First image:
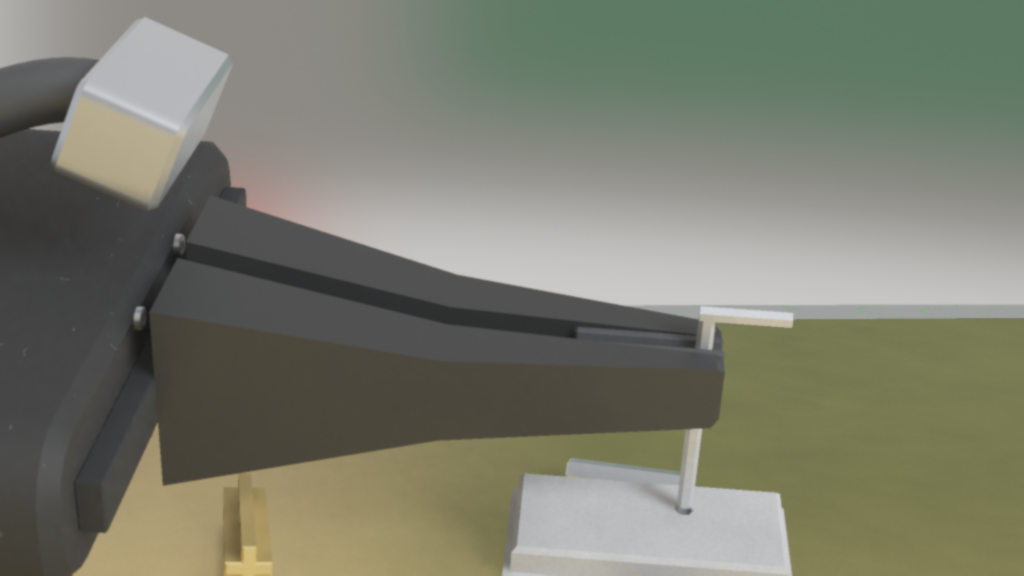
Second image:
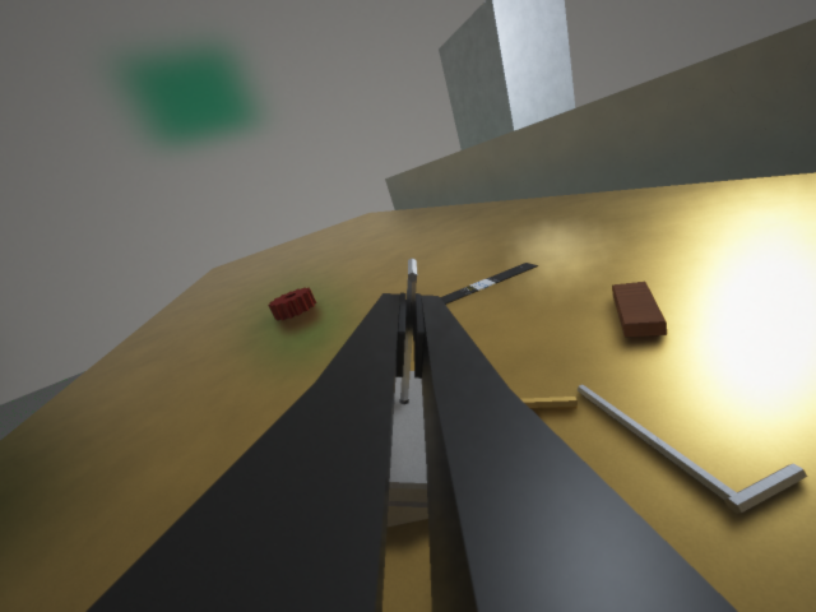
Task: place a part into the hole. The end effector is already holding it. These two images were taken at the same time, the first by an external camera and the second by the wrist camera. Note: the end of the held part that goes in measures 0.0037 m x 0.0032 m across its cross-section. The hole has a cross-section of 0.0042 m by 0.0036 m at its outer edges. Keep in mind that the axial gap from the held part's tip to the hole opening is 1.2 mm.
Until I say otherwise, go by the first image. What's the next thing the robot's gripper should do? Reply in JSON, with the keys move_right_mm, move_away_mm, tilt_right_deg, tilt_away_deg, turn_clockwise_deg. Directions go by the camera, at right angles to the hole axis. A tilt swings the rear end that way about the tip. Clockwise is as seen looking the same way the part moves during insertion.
{"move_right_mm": -0.1, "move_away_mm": -0.1, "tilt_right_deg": 0, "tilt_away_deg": 0, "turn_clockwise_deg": 0}
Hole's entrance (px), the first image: [683, 509]
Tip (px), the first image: [684, 504]
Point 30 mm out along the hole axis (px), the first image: [696, 404]
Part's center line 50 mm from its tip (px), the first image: [706, 325]
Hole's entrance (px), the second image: [404, 401]
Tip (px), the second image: [404, 398]
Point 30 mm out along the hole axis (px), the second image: [408, 336]
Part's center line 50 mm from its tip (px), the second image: [411, 283]
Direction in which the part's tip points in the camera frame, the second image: [-0.06, 0.93, 0.37]
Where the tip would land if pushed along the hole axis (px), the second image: [404, 400]
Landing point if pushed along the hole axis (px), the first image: [683, 509]
